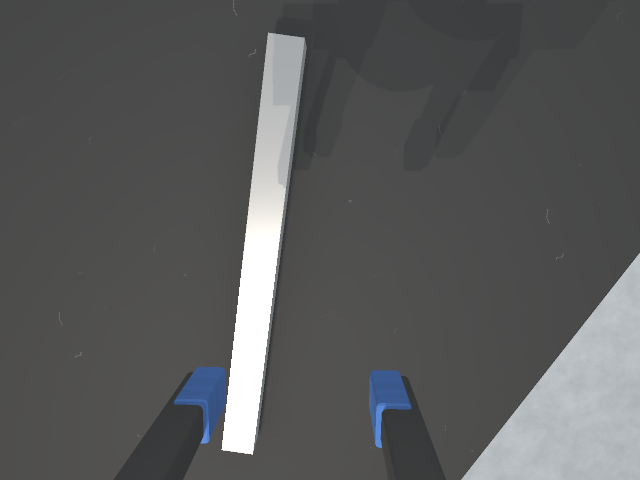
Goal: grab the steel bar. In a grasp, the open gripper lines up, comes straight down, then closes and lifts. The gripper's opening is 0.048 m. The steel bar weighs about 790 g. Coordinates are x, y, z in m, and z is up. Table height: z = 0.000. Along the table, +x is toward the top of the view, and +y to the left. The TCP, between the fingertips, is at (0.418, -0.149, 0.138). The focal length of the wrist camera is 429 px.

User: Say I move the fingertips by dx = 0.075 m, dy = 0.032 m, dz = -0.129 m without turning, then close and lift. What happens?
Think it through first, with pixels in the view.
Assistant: Open fingertips: (219, 163) and (299, 164)
Their height above the table: 0.009 m
Way in: clear.
The fingers overlap it by 0.010 m from their tips.
Width at the pads: 0.021 m
Once gripped, the pads press on it about 5° from head-on.
Weight: about 790 g
Center of mass: (262, 257), 0.058 m horizontally from the middle of where it's gripped
That's more twist than the pads can resist.
Answer: It swings in the fingers, since they grip too far from its center of mass.
